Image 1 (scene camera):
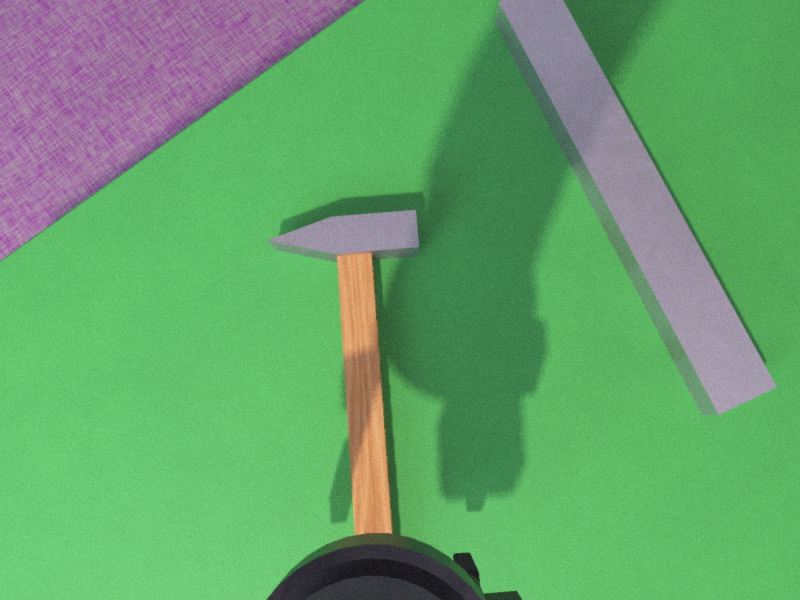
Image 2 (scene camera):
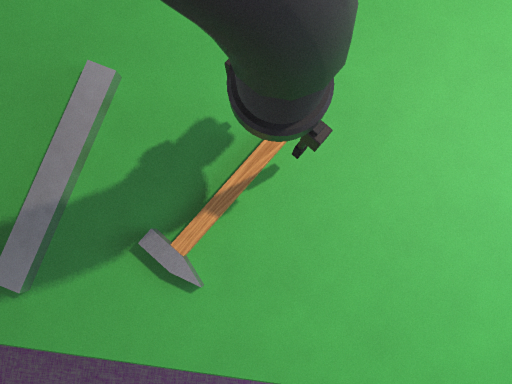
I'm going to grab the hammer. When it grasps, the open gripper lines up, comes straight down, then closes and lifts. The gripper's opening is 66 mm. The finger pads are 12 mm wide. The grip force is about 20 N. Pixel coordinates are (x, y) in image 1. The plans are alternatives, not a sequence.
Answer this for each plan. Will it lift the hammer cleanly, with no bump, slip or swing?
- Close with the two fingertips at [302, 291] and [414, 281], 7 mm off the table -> Yes.
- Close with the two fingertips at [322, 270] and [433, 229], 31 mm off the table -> No.
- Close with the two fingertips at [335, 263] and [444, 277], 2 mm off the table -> No.
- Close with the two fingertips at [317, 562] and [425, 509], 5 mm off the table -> No.
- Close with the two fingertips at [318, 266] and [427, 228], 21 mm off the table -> No.
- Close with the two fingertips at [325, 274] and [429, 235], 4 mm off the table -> Yes.
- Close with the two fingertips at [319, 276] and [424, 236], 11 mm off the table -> Yes.
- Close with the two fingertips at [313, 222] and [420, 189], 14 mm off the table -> No.
